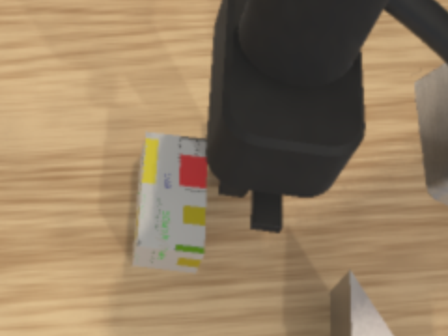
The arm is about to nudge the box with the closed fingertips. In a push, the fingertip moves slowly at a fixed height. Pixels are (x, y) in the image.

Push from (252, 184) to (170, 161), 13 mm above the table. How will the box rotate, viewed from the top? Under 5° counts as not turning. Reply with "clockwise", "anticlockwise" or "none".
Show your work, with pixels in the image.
In the image, it goes mostly left.
The center of mass is at (170, 201).
The push's line passes above the center of mass.
Pushing left, above the center of mass, turns it counterclockwise.
Answer: anticlockwise
